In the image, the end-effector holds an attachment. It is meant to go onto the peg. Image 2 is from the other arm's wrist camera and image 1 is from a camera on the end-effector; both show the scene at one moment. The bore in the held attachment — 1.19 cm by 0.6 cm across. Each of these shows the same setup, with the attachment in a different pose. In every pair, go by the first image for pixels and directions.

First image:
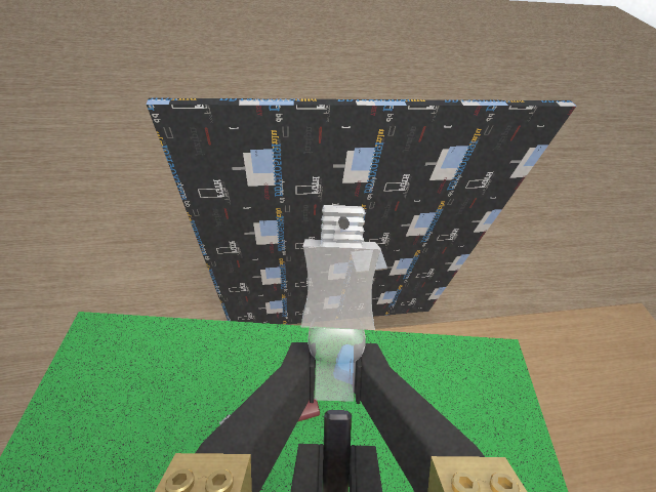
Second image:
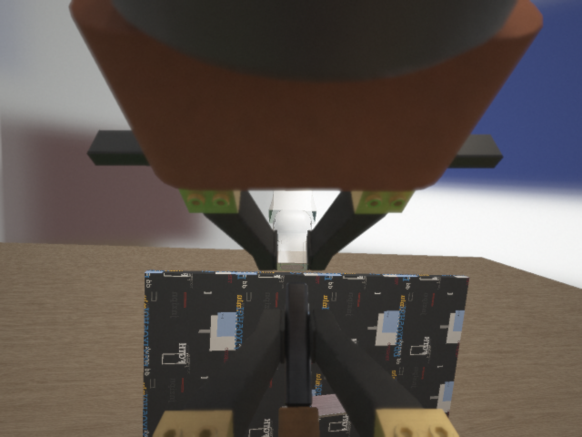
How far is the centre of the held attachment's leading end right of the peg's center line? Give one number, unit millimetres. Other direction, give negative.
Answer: -2.0
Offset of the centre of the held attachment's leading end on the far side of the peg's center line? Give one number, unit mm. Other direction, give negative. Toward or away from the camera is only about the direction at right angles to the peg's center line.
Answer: -0.1
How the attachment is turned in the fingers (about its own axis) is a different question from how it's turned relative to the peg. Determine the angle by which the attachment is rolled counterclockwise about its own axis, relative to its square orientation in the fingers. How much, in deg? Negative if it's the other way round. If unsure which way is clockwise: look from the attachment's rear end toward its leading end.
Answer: 0

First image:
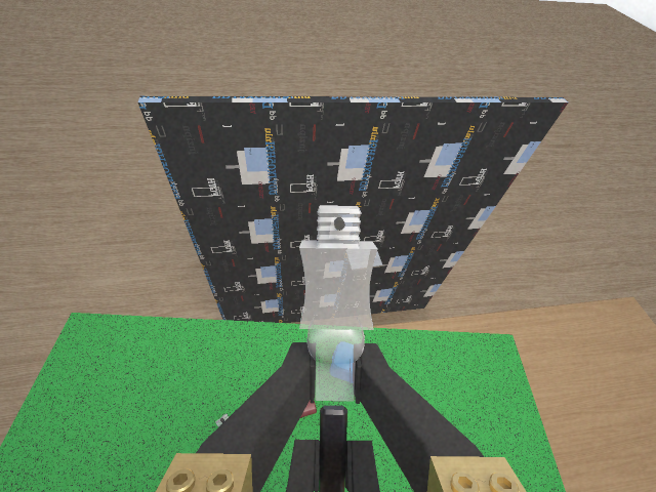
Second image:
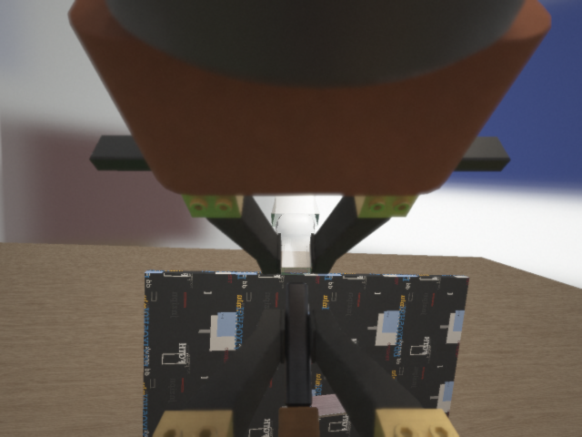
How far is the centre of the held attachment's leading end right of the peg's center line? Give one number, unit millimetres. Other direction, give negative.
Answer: 0.0
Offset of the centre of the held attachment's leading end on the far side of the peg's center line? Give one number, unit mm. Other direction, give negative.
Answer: 0.0
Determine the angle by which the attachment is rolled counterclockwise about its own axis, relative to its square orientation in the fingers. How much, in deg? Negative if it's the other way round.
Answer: 0

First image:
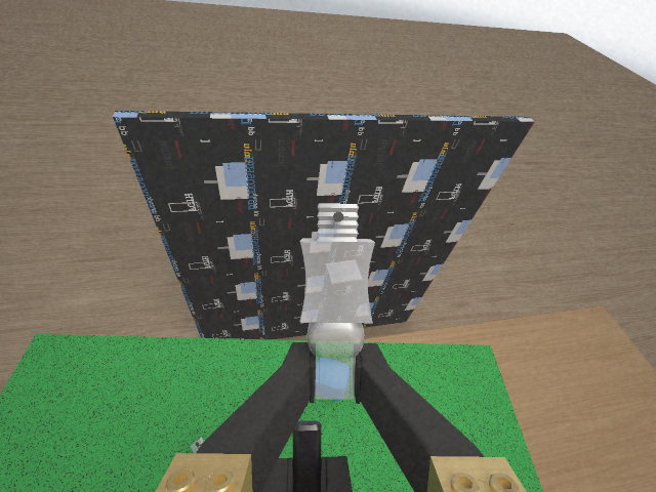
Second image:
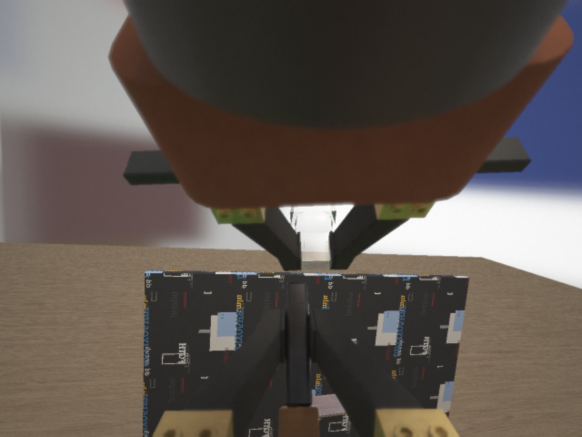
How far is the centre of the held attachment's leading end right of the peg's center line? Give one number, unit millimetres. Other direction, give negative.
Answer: 10.3
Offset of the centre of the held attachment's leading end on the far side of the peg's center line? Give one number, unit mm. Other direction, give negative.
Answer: 3.2
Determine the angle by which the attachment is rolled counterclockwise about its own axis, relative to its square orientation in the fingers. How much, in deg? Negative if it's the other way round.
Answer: 0

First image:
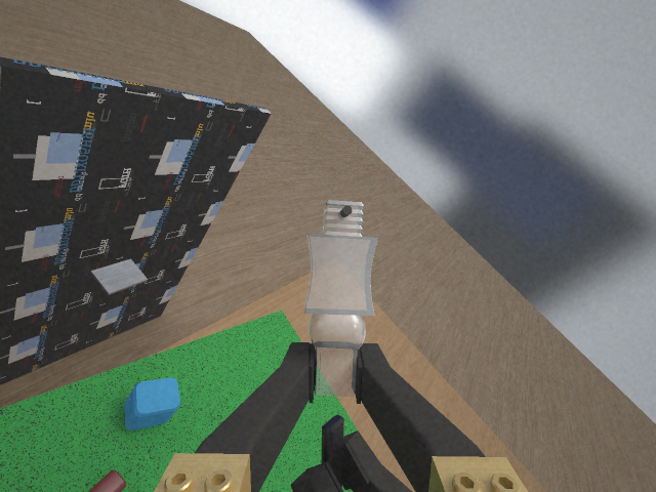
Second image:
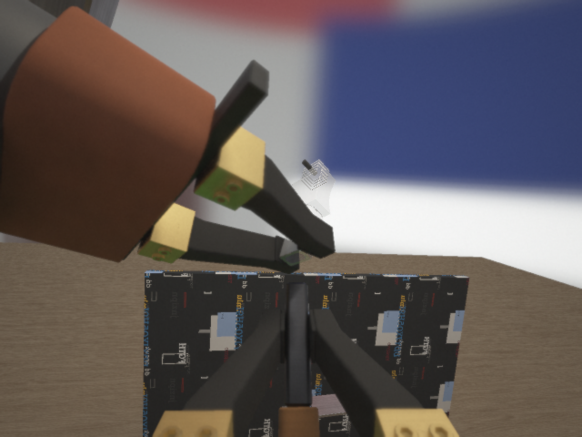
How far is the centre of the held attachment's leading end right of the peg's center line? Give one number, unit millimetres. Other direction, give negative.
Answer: 0.0
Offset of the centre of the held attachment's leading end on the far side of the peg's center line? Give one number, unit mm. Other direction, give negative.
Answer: -0.4
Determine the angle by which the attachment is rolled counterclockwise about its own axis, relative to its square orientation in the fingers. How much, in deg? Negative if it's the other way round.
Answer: 6
